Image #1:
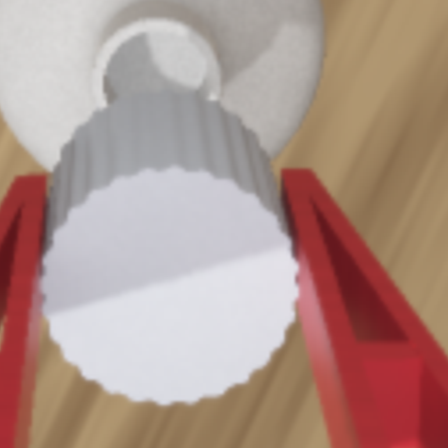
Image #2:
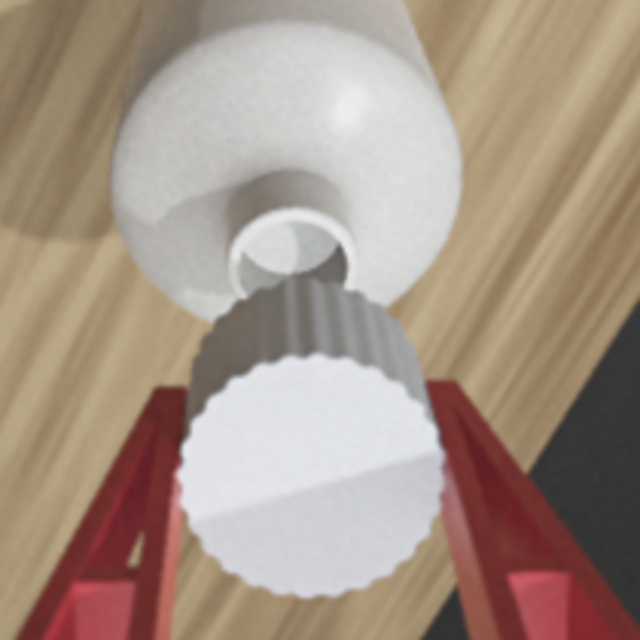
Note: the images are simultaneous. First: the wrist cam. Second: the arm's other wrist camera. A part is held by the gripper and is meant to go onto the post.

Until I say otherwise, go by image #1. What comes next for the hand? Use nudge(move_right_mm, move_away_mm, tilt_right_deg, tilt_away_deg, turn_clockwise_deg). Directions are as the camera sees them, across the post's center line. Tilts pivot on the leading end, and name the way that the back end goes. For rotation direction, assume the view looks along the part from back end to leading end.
nudge(0.1, -3.2, -1, -8, 0)

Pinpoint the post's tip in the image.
(157, 84)

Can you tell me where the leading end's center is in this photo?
(162, 196)

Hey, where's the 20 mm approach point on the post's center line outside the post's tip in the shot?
(160, 139)

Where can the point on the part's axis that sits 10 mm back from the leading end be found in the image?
(167, 253)

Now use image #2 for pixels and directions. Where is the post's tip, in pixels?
(293, 269)

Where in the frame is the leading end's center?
(305, 387)

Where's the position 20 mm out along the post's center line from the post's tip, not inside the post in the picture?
(302, 372)

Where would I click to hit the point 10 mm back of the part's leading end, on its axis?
(309, 444)

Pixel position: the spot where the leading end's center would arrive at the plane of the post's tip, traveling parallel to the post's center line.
(292, 245)

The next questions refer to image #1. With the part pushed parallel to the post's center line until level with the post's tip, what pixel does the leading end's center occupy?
(158, 110)

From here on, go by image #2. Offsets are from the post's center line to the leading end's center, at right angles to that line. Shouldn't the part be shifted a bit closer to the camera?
No

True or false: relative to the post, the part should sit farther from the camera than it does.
True
